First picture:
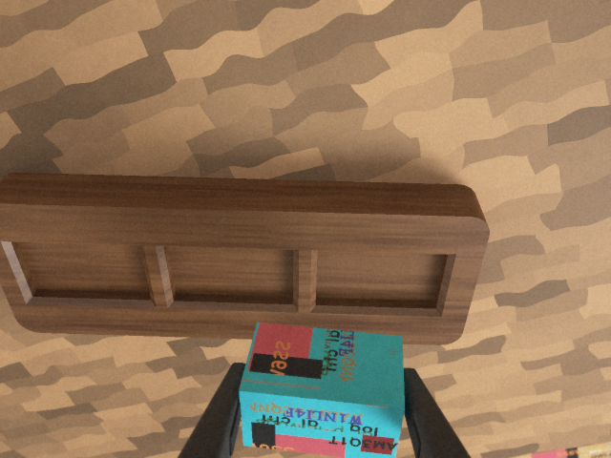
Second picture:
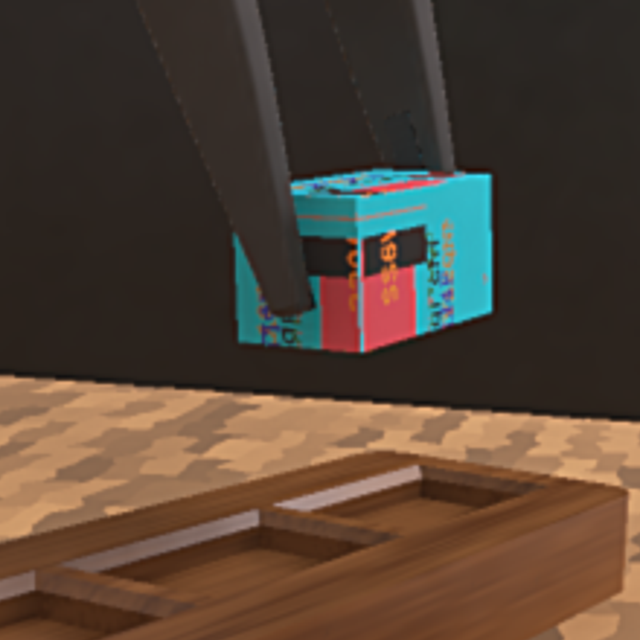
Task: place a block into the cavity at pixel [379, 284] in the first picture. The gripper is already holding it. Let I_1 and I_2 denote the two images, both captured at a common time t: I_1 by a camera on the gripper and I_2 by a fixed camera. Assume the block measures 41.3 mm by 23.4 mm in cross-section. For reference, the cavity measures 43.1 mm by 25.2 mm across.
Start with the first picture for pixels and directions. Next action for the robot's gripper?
Tilt the block's back end 5° right and 2° away from the camera, pivoting on its leading end. Shift the block 17.8 mm right and 2.0 mm away from the camera. Then push it straight in.
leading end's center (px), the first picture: (327, 357)
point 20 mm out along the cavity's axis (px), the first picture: (384, 328)
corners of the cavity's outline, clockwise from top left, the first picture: (317, 254), (449, 258), (436, 312), (315, 309)
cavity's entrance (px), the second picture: (418, 495)
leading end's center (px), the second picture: (371, 325)
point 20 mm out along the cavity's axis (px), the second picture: (424, 385)
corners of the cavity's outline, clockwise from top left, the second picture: (288, 504), (421, 467), (536, 486), (414, 527)
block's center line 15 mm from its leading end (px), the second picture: (368, 238)
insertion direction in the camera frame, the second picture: [-0.06, 0.99, 0.09]
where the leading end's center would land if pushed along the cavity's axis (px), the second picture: (362, 512)
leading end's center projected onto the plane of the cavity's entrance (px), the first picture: (326, 283)
